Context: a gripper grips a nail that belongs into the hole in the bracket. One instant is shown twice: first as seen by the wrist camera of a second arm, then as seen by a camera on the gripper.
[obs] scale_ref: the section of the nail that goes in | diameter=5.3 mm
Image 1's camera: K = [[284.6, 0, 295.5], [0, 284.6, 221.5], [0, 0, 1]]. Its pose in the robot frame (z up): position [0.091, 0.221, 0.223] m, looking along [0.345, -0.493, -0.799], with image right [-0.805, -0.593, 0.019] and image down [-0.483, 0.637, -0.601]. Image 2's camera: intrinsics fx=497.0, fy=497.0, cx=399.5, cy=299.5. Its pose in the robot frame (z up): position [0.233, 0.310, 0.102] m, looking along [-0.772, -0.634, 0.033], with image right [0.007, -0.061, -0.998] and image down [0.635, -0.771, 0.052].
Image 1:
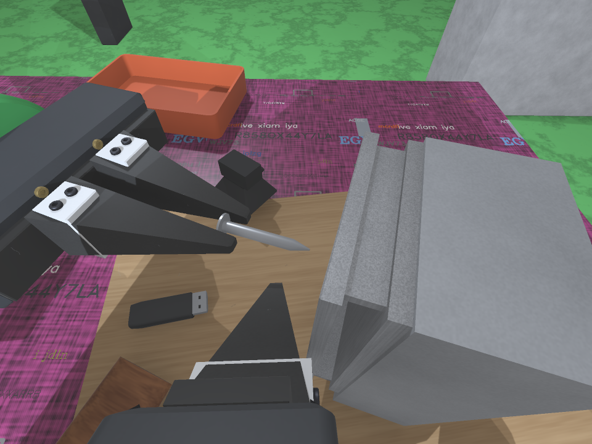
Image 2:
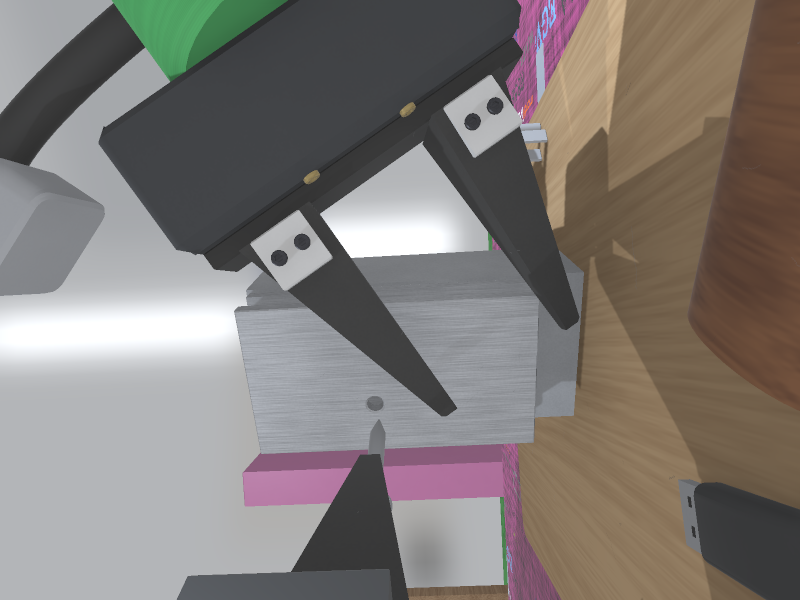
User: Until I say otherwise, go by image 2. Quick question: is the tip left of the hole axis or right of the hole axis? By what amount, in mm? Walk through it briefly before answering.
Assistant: Tip at [379, 420], hole at [375, 404]
Gap along the axis ≈ 10.3 mm
Pushed straight in, it lands at [380, 404]
Its miss has a component of 5.2 px right
Scale that way ≈ 2.66 px/mm
Offset = 5.2 / 2.66 = 2.0 mm
Final answer: 2.0 mm right

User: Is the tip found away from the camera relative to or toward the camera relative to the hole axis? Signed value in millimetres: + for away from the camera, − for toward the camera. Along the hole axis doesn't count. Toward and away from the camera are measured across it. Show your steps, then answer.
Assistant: Image 2: tip at [379, 420], hole at [375, 404]
Image 1: tip at [309, 249], hole at [333, 253]
Let g be the gap along the axis, d the offset away from image 2's camera, and s the offset to the right in image 2
s ≈ 2.0 mm
In image 2 it looks 5.3 mm out along the axis: 0.54 g + 0.84 d - 0.01 s = 5.3
In image 1 it looks 10.3 mm out along the axis: 1.0 g - 0.01 s = 10.3
Solving: g = 10.3 mm, d = -0.3 mm
Final answer: -0.3

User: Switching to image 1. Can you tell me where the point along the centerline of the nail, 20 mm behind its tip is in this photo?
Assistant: [266, 237]

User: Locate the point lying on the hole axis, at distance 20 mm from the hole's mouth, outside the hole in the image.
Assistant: [288, 241]

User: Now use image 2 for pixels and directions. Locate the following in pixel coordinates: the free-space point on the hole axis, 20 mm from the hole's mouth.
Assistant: [371, 436]

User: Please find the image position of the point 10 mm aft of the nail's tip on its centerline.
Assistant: [377, 437]

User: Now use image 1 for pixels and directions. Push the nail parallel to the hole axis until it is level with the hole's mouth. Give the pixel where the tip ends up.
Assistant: [333, 256]
